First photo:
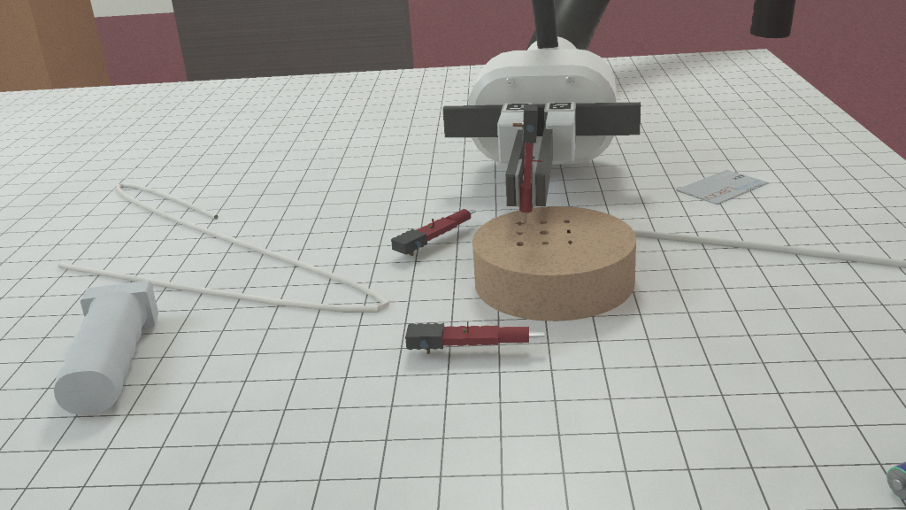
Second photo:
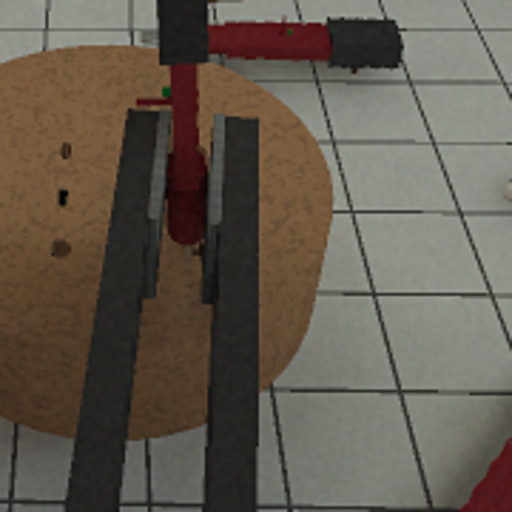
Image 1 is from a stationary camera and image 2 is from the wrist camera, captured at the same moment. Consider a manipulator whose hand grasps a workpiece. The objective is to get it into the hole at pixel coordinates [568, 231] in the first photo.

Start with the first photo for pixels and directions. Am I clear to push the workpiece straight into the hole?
Not yet. Swing the workpiece's top 4.3° left, pivoting on its tip. Move the workpiece 20.5 mm right and 11.9 mm to the near side. Then push it straight in.
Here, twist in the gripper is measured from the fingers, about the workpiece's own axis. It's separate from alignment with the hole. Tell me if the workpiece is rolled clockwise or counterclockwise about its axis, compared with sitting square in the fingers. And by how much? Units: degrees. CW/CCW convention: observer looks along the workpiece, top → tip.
Can't tell exactly from this view: probably between 32.0° clockwise and 13.0° counterclockwise. I'd look again from closer, or from another side.
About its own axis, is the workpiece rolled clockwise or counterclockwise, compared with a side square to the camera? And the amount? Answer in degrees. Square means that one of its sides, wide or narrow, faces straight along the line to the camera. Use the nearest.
Unclear from this view: somewhere between 32.0° clockwise and 32.0° counterclockwise. A closer look or another angle would help.
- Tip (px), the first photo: (525, 222)
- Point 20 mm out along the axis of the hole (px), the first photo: (568, 191)
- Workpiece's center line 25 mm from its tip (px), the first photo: (527, 173)
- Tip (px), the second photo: (187, 254)
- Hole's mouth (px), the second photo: (62, 197)
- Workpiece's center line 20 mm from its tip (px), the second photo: (185, 160)
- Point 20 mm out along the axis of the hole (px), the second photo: (60, 103)
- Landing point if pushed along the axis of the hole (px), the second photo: (187, 255)
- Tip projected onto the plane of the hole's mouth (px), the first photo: (525, 222)
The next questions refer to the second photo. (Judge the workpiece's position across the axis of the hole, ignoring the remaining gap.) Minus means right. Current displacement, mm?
-20.3 mm
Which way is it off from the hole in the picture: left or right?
Right
